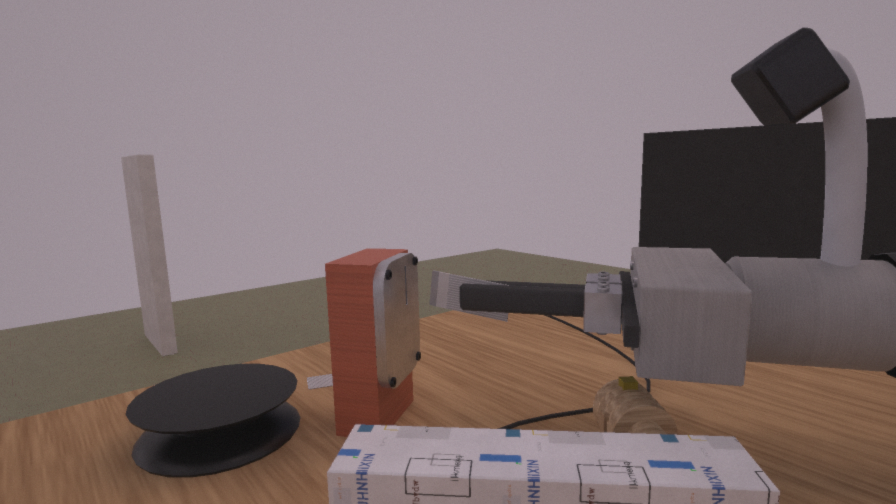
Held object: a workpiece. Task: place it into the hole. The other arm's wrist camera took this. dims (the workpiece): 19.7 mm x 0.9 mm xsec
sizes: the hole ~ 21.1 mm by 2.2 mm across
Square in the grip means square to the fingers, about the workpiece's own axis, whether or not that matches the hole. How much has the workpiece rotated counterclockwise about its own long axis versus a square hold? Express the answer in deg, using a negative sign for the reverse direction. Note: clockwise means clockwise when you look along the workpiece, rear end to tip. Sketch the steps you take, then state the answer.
Across its tip, its midline runs from (429, 304) to (432, 270)
Square in the fingers, that would run from (429, 304) to (432, 270)
So it's rolled about 0°
Final answer: 0

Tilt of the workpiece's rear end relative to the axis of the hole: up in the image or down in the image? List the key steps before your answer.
Tip at (431, 287)
10 mm back along its center line: (448, 291)
If it were straight, that would be at (448, 288)
The difference has a component of 2.7 px down in the image
At about 1.86 px/mm, that's 2.7 / 1.86 = 1.5 mm
Its rear end leans asin(1.5 / 10) = 9° that way, so its tip points up in the image
Final answer: down

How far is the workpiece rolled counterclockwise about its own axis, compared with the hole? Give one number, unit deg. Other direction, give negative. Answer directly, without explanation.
2

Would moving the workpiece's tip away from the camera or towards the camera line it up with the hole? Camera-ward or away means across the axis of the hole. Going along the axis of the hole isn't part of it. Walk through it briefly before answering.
Tip at (431, 287), hole at (406, 285)
Gap along the axis ≈ 12.7 mm
Pushed straight in, it lands at (409, 286)
Its miss has a component of 3.1 px away from the camera
Scale that way ≈ 0.65 px/mm
Offset = 3.1 / 0.65 = 4.8 mm
Final answer: towards

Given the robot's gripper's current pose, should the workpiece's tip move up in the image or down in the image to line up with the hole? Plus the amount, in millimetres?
up, 0.7 mm

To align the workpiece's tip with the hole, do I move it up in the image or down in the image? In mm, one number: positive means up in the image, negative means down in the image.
0.7
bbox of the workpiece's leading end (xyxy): [429, 270, 432, 304]
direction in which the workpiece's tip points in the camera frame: [-0.93, -0.17, 0.31]
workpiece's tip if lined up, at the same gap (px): (428, 286)
